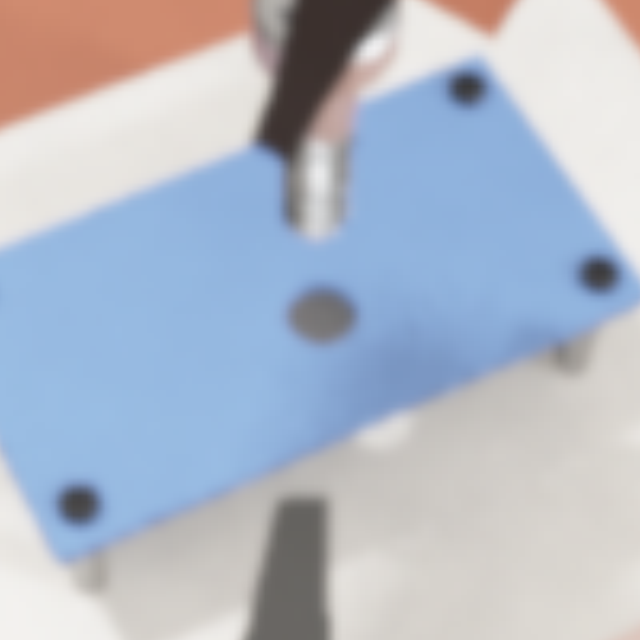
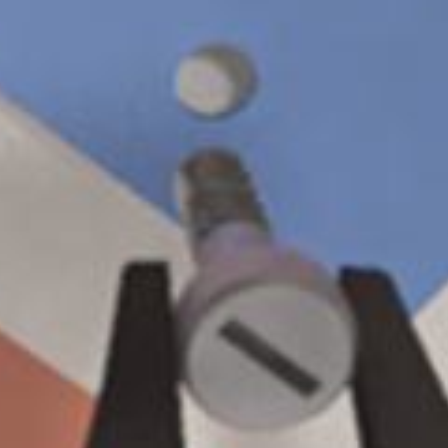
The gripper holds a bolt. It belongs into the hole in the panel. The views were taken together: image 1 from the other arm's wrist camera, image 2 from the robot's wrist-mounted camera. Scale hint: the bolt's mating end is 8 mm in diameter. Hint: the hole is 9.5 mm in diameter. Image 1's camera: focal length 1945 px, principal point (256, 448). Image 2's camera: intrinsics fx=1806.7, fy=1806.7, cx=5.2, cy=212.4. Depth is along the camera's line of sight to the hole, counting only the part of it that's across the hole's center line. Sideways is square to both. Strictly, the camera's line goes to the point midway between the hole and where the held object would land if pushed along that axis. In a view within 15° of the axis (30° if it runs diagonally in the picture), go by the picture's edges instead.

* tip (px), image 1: (313, 212)
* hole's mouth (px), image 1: (321, 313)
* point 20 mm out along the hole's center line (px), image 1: (328, 224)
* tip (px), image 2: (211, 180)
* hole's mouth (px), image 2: (216, 81)
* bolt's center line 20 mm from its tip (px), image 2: (240, 269)
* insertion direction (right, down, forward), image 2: [-0.04, -0.42, 0.90]
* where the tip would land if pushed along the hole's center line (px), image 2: (175, 79)
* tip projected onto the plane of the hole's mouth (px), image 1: (304, 341)

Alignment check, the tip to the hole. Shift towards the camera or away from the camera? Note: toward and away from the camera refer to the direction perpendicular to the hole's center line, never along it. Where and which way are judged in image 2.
away

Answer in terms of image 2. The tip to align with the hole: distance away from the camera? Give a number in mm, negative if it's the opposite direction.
2.1

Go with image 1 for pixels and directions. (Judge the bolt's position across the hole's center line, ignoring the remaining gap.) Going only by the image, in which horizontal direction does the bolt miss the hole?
Leftward

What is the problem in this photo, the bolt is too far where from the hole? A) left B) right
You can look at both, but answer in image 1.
A

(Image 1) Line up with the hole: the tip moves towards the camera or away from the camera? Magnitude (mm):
4.4 mm away

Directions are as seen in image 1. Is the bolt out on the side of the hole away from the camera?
No
